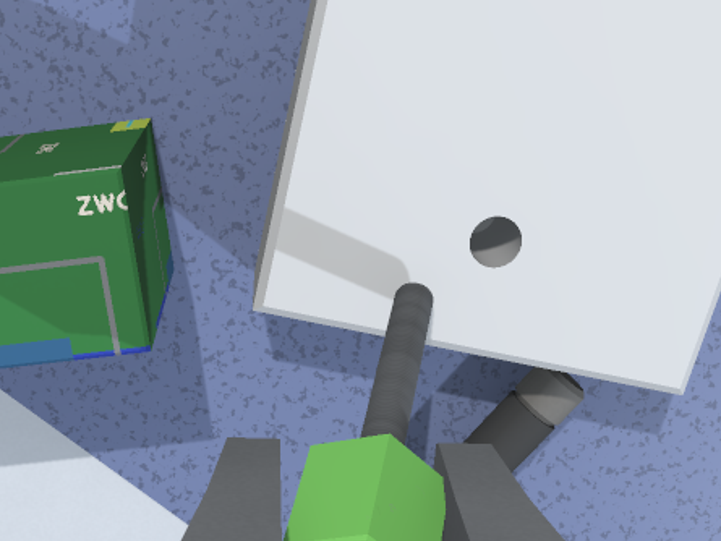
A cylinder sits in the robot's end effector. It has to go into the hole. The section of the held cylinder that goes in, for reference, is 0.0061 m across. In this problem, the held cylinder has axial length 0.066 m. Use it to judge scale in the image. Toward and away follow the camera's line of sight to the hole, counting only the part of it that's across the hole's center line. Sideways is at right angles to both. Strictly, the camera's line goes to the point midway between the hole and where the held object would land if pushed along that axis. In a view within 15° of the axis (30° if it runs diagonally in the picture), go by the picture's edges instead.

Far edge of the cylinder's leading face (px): [423, 314]
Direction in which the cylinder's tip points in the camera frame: [0.22, -0.64, 0.74]
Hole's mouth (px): [495, 242]
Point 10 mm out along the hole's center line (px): [506, 258]

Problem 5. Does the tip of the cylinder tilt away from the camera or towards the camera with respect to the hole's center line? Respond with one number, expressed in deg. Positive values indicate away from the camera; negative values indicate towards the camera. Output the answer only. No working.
-8.9

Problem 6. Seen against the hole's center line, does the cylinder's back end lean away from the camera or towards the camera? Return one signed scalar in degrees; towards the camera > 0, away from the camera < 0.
-8.9
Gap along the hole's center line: 3.0 mm

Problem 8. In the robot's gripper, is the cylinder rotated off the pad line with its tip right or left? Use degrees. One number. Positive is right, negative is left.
+11.3
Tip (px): [413, 299]
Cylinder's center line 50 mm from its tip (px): [367, 509]
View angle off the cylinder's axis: 33.1 degrees

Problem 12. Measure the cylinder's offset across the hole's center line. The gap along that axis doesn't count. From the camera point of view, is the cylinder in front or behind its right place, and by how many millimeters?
Behind, 1.0 mm

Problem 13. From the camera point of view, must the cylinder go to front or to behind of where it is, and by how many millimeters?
To front, 1.0 mm
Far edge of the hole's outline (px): [506, 264]

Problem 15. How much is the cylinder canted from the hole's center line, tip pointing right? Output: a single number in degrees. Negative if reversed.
+18.6

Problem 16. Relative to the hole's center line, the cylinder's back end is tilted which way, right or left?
Left
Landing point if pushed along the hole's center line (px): [411, 293]
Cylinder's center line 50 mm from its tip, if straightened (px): [457, 415]
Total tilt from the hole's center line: 20.5 degrees
